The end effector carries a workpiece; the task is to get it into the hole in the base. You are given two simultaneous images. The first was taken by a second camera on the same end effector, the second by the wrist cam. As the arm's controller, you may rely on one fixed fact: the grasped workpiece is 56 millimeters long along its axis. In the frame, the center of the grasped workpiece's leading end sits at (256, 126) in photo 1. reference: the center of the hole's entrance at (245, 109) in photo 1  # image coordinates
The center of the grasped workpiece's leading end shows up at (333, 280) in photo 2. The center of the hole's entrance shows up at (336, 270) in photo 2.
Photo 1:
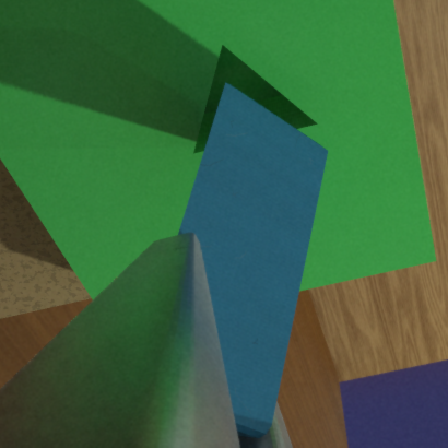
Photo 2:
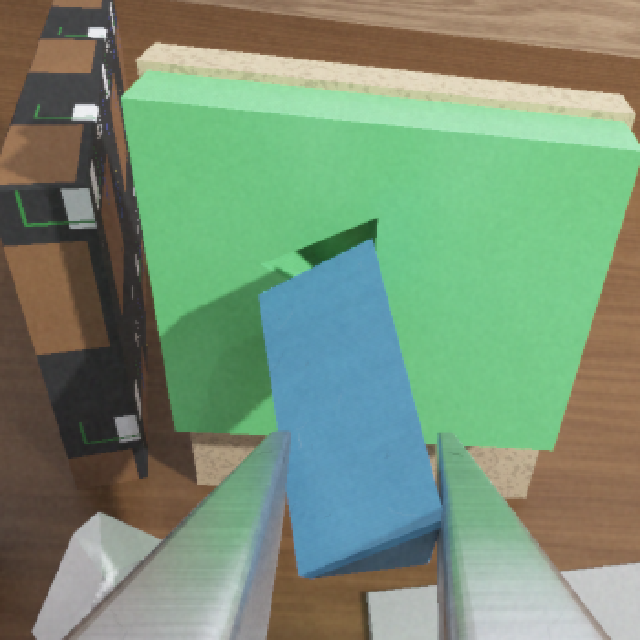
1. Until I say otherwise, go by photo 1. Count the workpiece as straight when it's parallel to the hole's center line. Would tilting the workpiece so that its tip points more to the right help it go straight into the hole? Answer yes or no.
no
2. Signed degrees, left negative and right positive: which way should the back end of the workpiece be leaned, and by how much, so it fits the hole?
+15°
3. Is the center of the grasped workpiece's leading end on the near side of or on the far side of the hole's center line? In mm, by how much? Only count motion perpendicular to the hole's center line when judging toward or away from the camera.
0.5 mm to the near side
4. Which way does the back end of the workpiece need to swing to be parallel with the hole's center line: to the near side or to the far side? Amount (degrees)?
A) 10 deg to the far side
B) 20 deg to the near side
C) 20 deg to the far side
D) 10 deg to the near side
B
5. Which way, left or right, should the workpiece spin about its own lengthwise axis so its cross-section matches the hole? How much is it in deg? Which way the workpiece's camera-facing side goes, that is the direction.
4 deg right
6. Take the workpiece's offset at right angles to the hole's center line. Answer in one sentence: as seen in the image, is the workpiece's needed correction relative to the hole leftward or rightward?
Its needed correction is leftward.
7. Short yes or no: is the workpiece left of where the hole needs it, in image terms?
No
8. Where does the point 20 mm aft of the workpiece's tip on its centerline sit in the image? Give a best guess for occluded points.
(231, 216)
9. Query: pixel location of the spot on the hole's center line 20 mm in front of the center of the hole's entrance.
(247, 172)
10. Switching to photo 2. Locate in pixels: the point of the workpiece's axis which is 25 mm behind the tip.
(357, 389)
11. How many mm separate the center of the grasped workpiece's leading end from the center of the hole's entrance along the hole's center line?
6.7 mm
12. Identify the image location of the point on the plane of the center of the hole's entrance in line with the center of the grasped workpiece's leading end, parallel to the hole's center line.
(336, 262)
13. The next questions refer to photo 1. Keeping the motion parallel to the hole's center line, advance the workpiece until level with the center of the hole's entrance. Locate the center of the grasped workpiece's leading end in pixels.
(254, 107)
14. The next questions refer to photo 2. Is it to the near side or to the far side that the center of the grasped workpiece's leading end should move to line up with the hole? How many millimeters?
2.1 mm to the far side
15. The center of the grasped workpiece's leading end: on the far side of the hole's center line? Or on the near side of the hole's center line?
Near side
